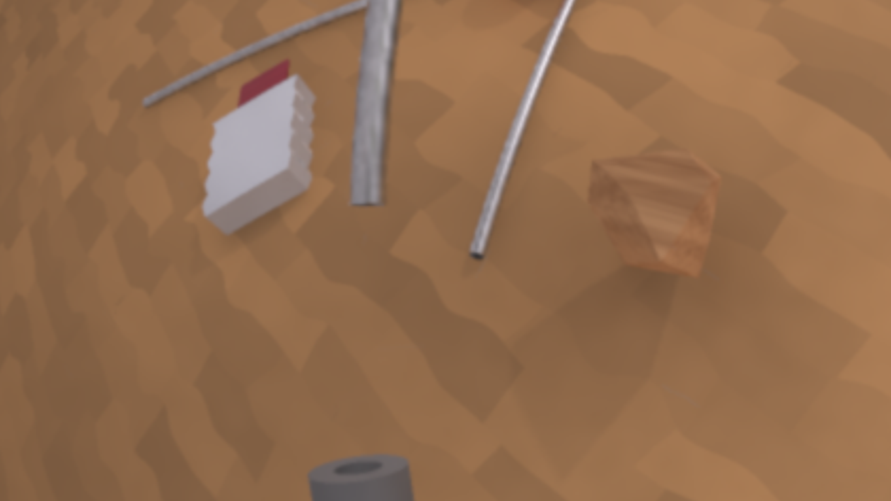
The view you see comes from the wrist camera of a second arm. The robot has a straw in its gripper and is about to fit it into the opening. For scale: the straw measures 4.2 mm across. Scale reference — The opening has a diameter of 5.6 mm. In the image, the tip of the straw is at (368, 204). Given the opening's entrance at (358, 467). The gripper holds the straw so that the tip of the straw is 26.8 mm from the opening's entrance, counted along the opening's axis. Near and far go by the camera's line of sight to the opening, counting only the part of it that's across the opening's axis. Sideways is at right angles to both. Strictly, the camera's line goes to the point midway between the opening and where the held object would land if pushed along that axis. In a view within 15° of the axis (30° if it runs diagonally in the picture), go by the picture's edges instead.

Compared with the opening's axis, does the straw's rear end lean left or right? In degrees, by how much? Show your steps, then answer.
Leading end at (368, 204)
10 mm back along its center line: (373, 109)
If it were straight, that would be at (371, 110)
The difference has a component of 1.9 px right
At about 8.91 px/mm, that's 1.9 / 8.91 = 0.2 mm
Its rear end leans asin(0.2 / 10) = 1° that way, so its leading end points left
=> Right, 1 degree
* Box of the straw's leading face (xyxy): [349, 203, 386, 206]
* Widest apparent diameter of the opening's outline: 49 px
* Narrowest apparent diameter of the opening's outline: 12 px
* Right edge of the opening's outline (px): (382, 464)
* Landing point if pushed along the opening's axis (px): (385, 461)
